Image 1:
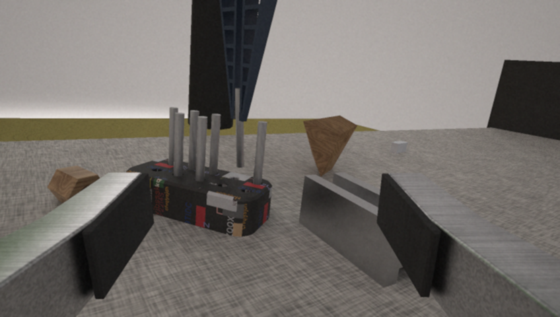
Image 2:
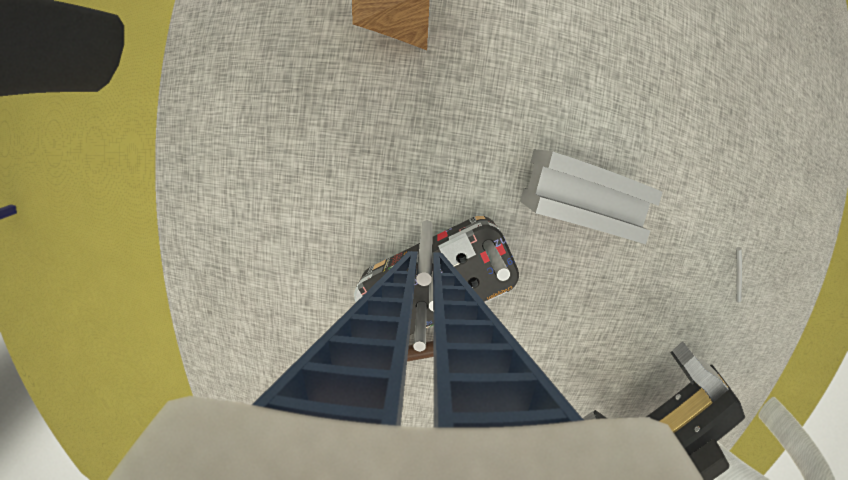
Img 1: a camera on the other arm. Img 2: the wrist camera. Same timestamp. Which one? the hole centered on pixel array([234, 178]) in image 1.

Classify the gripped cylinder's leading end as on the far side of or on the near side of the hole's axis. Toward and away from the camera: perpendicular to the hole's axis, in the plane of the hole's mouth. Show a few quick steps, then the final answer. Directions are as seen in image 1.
Image 1: leading end at (240, 166), hole at (234, 178)
Image 2: leading end at (427, 225), hole at (461, 258)
Let g be the gap along the axis, d the offset away from image 1's camera, and s the offset to the right in image 1
s ≈ 3.8 mm
In image 1 it looks 9.7 mm out along the axis: 0.95 g + 0.32 d = 9.7
In image 2 it looks -23.3 mm out along the axis: 0.36 g - 0.74 d - 0.57 s = -23.3
Solving: g = 0.5 mm, d = 28.8 mm
Final answer: Far side
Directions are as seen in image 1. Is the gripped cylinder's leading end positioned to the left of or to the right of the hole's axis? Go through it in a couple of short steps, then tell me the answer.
Leading end at (240, 166), hole at (234, 178)
Gap along the axis ≈ 0.5 mm
Pushed straight in, it lands at (240, 167)
Its miss has a component of 4.9 px right
Scale that way ≈ 1.3 px/mm
Offset = 4.9 / 1.3 = 3.8 mm
Final answer: Right
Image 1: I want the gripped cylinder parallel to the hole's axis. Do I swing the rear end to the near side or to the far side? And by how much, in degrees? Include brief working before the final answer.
If it were straight, the gripped cylinder would be seen about 73° from end-on
It's seen about 70° from end-on
Its rear end leans 73 - 70 = 3° to the near side, so its leading end points to the far side
Final answer: Far side, 3°
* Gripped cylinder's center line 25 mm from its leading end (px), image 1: (239, 136)
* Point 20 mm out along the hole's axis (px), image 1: (236, 151)
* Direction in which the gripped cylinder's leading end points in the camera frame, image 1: [-0.02, 0.95, 0.32]
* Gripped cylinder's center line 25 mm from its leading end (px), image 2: (426, 242)
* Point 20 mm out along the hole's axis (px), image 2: (464, 271)
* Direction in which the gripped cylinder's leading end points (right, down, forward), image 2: [0.02, -0.40, 0.92]
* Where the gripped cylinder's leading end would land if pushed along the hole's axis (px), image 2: (427, 225)
